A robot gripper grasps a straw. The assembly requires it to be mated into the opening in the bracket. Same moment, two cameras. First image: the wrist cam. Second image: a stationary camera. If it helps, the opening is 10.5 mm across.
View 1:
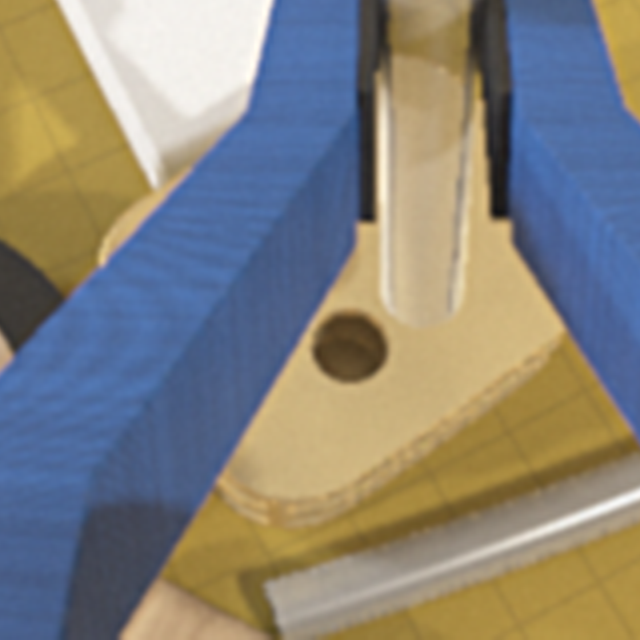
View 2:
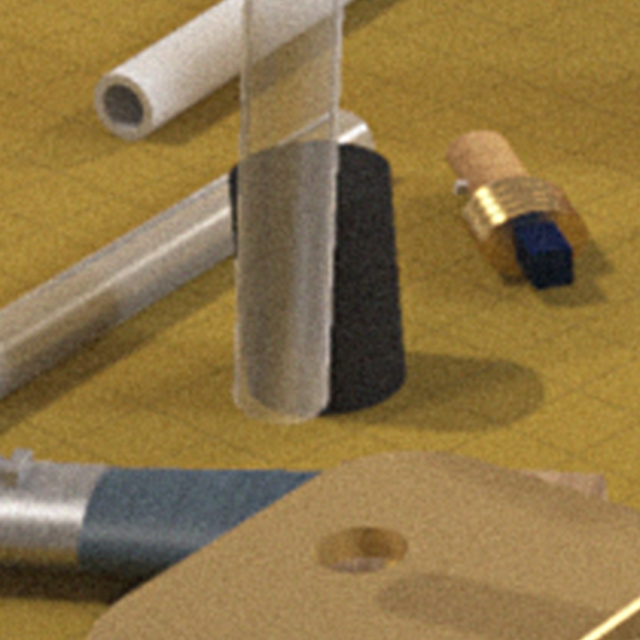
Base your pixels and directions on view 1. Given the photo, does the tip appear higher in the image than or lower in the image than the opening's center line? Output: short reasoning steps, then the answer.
Tip at (422, 291), opening at (350, 345)
Gap along the axis ≈ 21.5 mm
Pushed straight in, it lands at (409, 327)
Its miss has a component of 18.9 px toward the top of the picture
Scale that way ≈ 7.23 px/mm
Offset = 18.9 / 7.23 = 2.6 mm
Final answer: Higher

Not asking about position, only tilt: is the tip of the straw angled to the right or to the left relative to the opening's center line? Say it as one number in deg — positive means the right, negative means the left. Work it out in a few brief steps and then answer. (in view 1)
Tip at (422, 291)
50 mm back along its center line: (428, 93)
If it were straight, that would be at (462, 178)
The difference has a component of 32.4 px to the left
At about 10.02 px/mm, that's 32.4 / 10.02 = 3.2 mm
Its top leans asin(3.2 / 50) = 4° that way, so its tip points to the right
Final answer: 4

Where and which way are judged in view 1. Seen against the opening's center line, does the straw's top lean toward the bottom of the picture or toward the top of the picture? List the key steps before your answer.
Tip at (422, 291)
50 mm back along its center line: (428, 93)
If it were straight, that would be at (462, 178)
The difference has a component of 87.0 px toward the top of the picture
At about 9.4 px/mm, that's 87.0 / 9.4 = 9.3 mm
Its top leans asin(9.3 / 50) = 11° that way, so its tip points toward the bottom of the picture
Final answer: Up

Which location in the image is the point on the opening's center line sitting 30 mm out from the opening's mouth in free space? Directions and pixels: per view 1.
(361, 295)

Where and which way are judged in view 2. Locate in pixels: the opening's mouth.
(360, 549)

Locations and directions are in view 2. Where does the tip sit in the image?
(280, 396)

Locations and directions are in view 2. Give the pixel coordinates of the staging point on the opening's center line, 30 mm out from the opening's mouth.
(340, 302)

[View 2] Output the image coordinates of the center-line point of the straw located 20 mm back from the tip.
(285, 240)

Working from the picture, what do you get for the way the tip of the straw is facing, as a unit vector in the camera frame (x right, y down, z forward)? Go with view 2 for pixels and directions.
[-0.11, 0.77, 0.63]

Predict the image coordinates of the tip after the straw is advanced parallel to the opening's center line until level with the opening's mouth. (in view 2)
(296, 573)
